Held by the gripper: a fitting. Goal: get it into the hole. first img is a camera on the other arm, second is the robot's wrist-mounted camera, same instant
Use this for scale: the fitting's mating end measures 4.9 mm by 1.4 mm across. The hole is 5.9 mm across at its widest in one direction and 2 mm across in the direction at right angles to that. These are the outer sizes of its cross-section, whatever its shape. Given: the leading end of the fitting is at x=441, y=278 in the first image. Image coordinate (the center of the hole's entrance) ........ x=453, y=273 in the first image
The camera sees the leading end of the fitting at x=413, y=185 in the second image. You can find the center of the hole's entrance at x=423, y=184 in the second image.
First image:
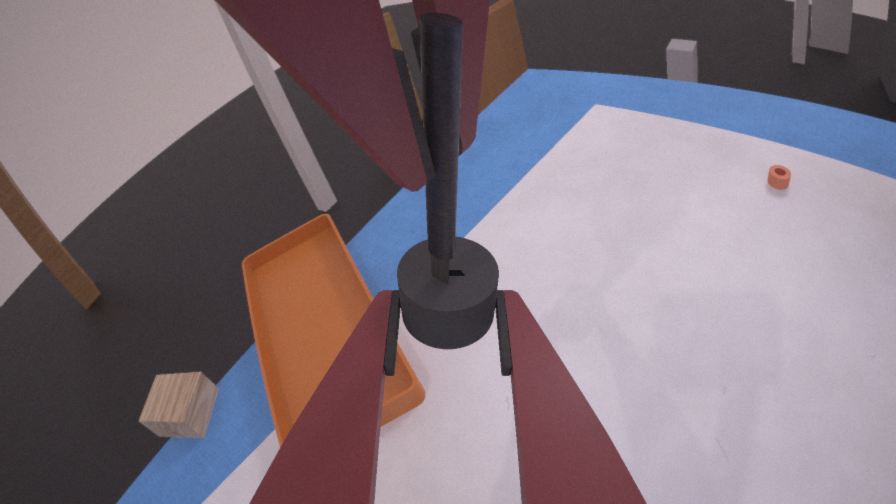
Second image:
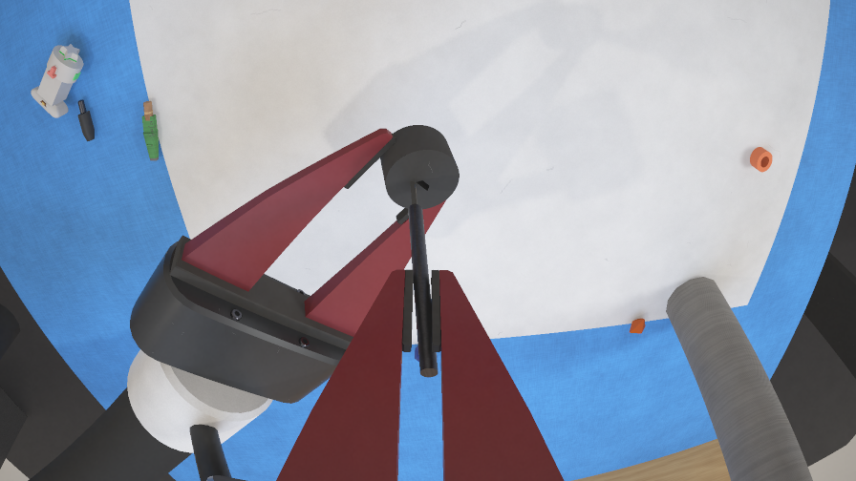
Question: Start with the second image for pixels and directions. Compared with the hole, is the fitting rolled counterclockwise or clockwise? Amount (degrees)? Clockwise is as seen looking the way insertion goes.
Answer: Clockwise, 33.2 degrees

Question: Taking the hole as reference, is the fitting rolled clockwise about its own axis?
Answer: Yes

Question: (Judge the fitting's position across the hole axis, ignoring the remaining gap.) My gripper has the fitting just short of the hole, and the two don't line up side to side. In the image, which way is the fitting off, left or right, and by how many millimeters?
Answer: Left, 3 mm

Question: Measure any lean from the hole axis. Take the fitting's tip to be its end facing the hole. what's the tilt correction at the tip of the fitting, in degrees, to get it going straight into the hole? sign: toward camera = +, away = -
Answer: -5.0°

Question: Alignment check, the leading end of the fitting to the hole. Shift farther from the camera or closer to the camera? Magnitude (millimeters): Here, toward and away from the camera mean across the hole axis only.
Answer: Farther, 1 mm

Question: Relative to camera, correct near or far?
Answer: Far

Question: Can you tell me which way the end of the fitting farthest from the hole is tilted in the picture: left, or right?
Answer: Left

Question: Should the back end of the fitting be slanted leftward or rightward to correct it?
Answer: It should be slanted rightward.

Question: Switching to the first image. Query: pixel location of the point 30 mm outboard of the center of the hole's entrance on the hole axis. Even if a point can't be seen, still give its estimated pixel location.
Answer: x=454, y=171

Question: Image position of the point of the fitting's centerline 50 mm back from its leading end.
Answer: x=441, y=105

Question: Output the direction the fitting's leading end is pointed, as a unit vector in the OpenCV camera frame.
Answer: [-0.01, 0.59, 0.81]

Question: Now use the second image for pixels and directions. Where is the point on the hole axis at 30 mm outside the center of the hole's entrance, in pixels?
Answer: x=443, y=248

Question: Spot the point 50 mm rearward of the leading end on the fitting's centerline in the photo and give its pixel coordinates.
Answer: x=424, y=319

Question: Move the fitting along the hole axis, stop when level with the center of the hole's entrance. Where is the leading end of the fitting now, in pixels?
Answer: x=413, y=184

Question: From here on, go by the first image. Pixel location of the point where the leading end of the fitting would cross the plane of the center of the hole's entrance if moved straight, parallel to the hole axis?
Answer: x=441, y=279
